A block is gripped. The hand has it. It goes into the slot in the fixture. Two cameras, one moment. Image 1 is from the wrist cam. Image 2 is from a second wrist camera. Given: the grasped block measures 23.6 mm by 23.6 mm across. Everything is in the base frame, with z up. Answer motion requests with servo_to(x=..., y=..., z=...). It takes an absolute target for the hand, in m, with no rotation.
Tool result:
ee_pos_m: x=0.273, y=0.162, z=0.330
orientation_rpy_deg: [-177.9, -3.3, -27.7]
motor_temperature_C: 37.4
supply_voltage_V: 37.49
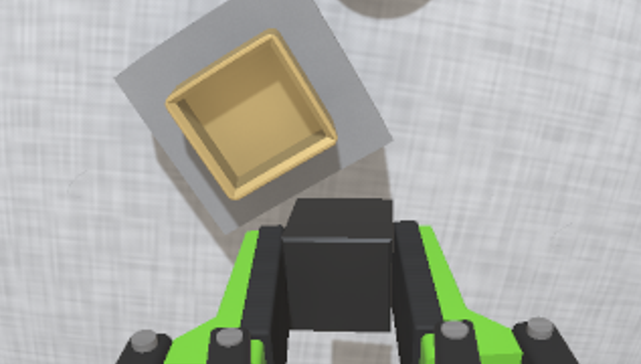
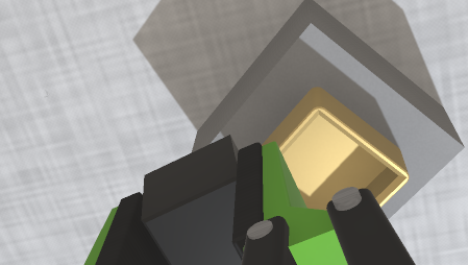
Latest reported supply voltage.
37.49 V
